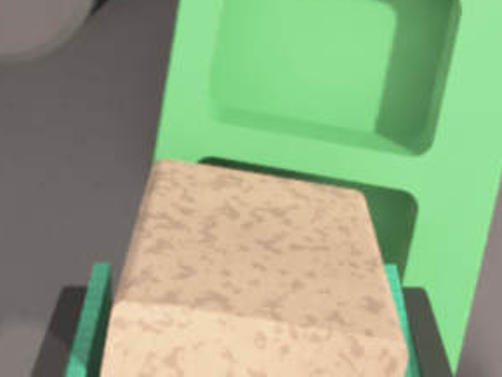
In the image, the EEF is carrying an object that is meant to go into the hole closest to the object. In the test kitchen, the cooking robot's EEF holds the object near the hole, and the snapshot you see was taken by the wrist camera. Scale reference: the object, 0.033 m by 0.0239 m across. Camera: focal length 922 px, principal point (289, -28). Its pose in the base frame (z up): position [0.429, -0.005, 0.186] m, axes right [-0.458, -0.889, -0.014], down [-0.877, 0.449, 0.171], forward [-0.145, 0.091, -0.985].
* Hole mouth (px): (293, 252)
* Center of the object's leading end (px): (247, 246)
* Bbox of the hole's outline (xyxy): [167, 152, 422, 348]
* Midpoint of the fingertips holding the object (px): (245, 312)
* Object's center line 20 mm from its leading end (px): (246, 317)
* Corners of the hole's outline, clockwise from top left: (194, 152), (422, 193), (388, 348), (167, 309)
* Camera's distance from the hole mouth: 15.0 cm
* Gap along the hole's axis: 1.4 mm
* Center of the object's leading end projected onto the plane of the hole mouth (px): (247, 242)

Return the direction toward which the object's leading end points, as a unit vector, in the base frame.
[0.03, 0.04, -1.00]

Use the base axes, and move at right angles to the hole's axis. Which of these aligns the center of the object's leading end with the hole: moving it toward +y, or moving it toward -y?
-y

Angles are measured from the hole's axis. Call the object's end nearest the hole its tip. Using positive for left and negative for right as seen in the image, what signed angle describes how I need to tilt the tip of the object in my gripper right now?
-3°

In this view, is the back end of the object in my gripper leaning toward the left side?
No

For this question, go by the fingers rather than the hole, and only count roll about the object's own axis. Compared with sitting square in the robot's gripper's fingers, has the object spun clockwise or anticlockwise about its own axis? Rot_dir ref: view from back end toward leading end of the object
Clockwise

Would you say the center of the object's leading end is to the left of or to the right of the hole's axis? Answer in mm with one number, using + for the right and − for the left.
-7.2

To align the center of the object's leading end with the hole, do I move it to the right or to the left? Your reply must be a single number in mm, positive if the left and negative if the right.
-7.2

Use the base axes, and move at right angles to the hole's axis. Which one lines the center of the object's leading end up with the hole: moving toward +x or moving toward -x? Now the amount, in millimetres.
-x, 4.7 mm

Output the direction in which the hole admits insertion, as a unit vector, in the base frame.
[0.00, 0.00, -1.00]

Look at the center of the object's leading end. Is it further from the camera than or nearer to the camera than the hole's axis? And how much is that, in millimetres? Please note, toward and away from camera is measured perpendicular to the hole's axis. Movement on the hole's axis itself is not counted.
Nearer, 1.1 mm

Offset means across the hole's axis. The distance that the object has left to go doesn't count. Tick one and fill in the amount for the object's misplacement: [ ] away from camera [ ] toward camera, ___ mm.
Toward camera, 1.1 mm
